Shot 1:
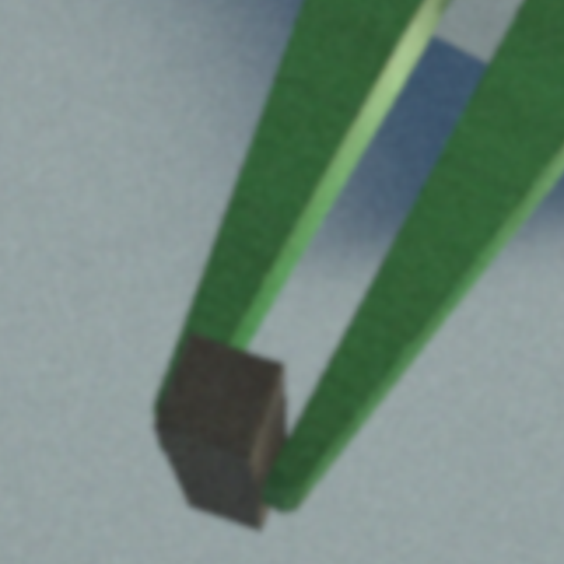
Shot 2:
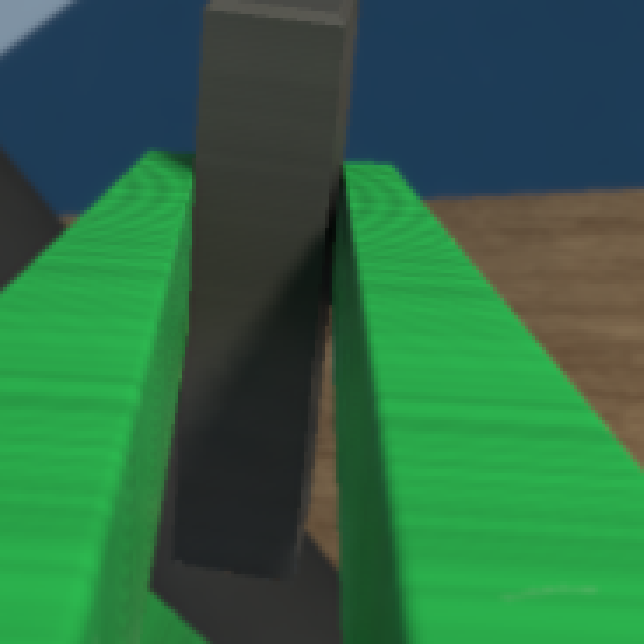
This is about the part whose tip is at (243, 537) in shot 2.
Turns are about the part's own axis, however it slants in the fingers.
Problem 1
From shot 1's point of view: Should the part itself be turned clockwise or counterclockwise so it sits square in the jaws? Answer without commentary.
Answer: clockwise
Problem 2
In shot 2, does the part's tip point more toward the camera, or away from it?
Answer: away
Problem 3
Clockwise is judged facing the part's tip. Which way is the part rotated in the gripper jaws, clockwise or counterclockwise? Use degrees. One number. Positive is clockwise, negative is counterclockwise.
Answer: -8.4
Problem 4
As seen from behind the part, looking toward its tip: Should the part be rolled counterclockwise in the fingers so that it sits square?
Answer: yes
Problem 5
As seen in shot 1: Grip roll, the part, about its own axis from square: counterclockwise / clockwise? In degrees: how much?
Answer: counterclockwise, 8.4°
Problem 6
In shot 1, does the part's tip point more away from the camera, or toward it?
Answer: toward
